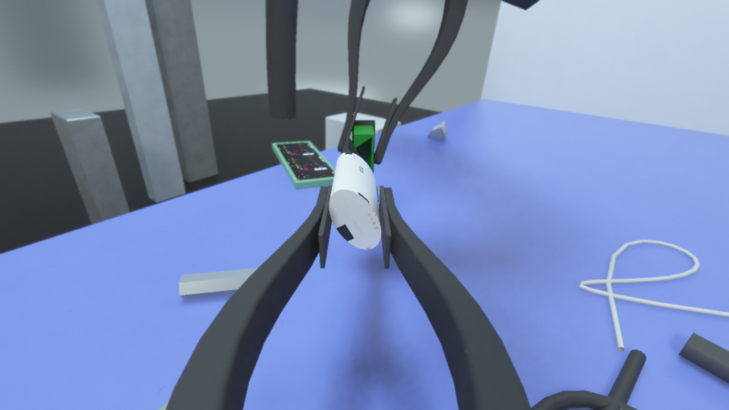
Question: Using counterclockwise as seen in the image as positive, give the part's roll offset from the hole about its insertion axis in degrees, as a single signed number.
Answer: 28.7
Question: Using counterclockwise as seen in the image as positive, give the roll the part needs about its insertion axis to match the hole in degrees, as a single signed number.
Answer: -28.7
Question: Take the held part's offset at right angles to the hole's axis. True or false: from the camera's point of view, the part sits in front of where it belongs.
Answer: True
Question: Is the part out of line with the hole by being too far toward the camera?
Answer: Yes
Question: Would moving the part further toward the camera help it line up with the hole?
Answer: No
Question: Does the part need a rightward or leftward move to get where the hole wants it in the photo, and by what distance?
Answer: Rightward, 4 mm
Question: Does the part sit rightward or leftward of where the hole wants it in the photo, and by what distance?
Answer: Leftward, 4 mm
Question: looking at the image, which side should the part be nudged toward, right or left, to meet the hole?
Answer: right
